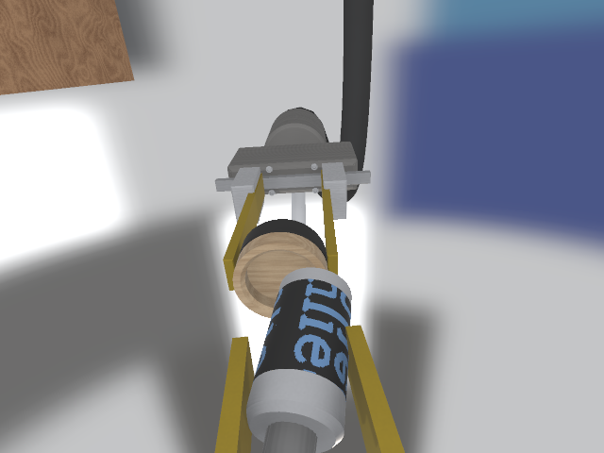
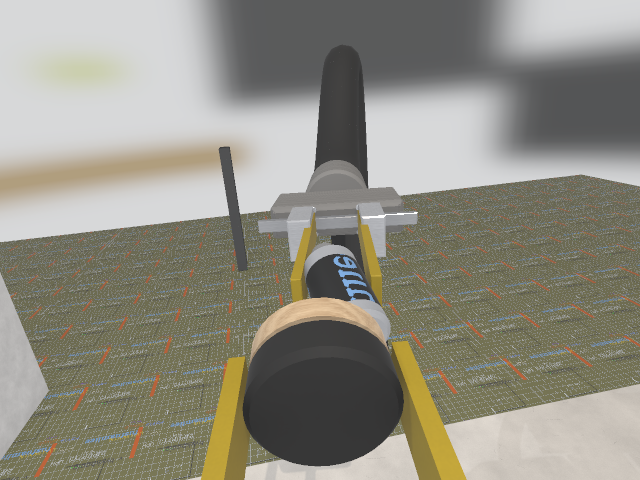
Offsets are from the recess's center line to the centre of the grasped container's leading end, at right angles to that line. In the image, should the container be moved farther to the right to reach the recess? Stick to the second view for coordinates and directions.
No
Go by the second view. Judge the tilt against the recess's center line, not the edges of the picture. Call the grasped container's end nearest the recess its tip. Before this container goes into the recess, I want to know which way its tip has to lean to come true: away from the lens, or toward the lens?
Toward the lens
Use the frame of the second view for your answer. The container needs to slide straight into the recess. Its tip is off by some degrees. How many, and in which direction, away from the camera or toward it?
8 degrees, away from the camera.
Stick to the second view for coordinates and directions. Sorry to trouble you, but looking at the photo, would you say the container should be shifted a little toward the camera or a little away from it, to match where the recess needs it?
toward
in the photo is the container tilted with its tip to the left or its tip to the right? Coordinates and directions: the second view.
right
